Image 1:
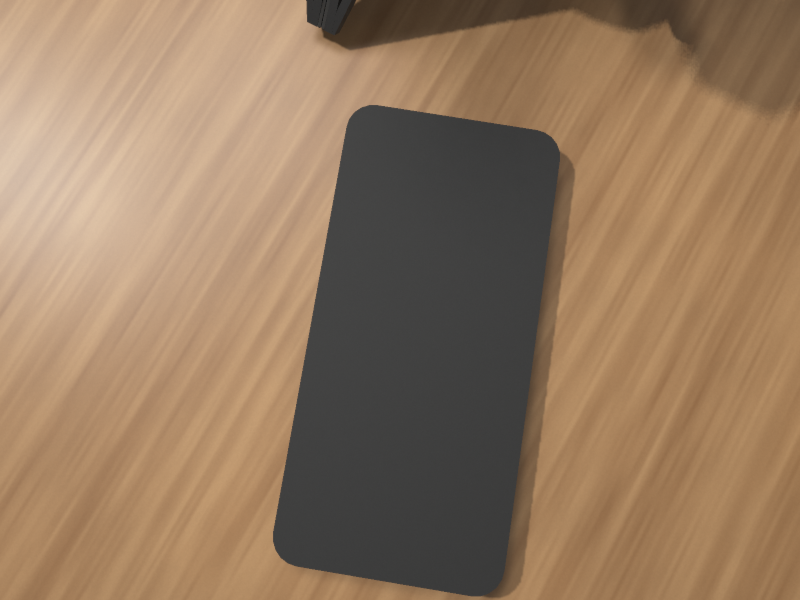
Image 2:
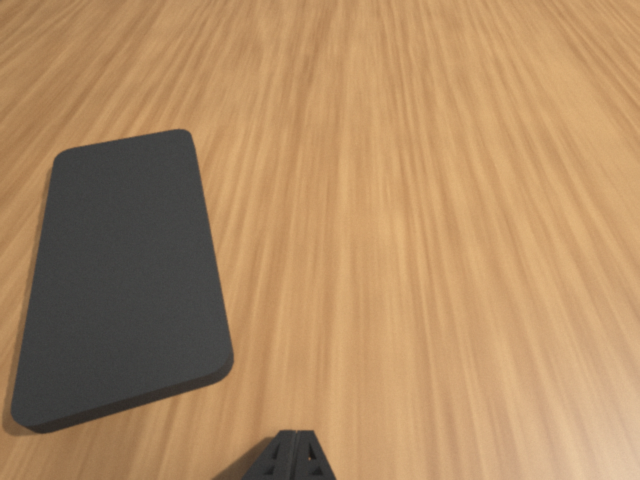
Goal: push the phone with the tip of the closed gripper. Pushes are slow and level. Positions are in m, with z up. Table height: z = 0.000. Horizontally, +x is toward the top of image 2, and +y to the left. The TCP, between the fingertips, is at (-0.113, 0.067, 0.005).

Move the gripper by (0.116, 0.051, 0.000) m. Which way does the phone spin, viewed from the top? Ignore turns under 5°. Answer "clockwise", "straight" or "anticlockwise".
straight

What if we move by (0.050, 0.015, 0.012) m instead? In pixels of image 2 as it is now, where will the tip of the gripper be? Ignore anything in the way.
(261, 292)

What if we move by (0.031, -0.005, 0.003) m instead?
(312, 346)

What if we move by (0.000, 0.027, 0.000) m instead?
(216, 436)

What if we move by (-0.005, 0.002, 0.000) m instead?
(290, 451)

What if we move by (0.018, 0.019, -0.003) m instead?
(248, 386)
